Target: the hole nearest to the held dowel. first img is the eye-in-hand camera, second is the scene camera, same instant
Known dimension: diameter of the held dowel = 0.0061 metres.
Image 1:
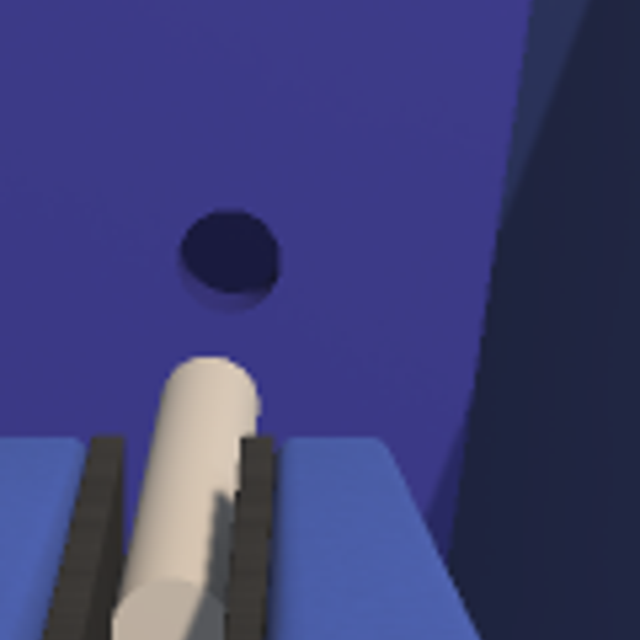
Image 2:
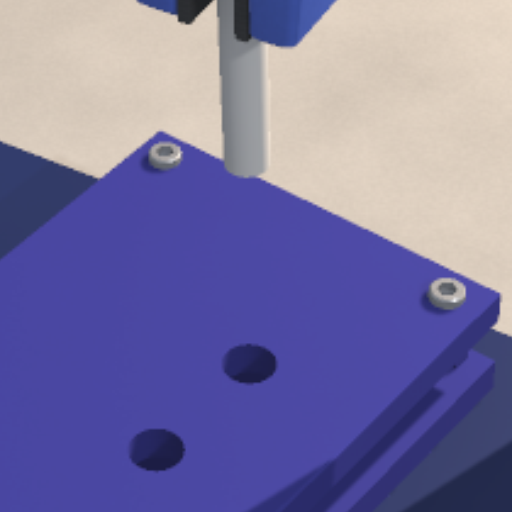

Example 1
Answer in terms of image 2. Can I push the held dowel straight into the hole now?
Yes. It's lined up and straight, so guide it straight in.
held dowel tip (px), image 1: (209, 405)
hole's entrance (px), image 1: (229, 261)
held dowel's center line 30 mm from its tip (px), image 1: (180, 583)
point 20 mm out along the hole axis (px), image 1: (219, 337)
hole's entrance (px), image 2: (249, 363)
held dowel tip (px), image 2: (247, 162)
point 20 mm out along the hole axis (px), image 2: (247, 261)
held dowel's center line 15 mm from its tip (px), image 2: (244, 72)
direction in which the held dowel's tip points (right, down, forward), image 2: [0.14, 0.77, 0.62]
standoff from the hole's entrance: 37.2 mm
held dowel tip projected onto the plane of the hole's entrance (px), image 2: (250, 360)
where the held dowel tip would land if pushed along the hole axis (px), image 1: (228, 253)
